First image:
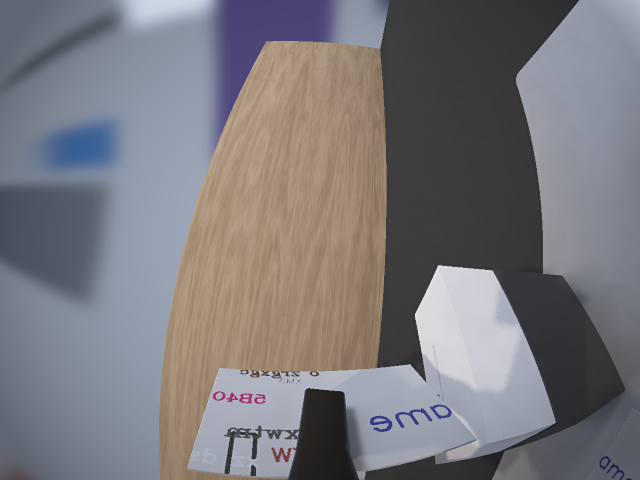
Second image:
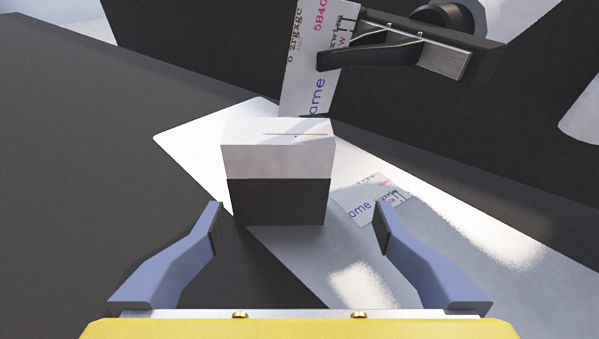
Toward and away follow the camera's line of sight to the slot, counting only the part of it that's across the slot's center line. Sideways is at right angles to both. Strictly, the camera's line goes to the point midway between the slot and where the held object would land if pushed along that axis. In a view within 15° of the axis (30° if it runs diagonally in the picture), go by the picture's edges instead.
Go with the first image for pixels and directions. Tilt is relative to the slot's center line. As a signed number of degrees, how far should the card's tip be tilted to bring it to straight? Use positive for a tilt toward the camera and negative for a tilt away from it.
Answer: +7°

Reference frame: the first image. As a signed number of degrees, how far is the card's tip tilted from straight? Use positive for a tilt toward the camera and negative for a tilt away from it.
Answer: -7°

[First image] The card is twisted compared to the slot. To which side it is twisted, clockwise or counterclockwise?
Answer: Counterclockwise

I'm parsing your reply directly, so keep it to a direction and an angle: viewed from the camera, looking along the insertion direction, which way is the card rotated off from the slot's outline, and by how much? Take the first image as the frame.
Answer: counterclockwise 31°

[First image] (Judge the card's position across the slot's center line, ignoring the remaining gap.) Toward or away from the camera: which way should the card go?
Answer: Away from the camera

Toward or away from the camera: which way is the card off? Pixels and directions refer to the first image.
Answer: Toward the camera

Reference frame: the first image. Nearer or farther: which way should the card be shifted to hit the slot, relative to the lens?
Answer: Farther

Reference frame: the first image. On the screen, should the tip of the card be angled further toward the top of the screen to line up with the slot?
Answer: No

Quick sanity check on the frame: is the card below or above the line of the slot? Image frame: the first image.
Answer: Below

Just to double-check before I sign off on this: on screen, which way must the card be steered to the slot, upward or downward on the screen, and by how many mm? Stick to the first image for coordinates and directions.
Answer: Upward, 1.7 mm

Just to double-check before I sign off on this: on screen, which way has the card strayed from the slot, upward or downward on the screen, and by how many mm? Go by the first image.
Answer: Downward, 1.7 mm
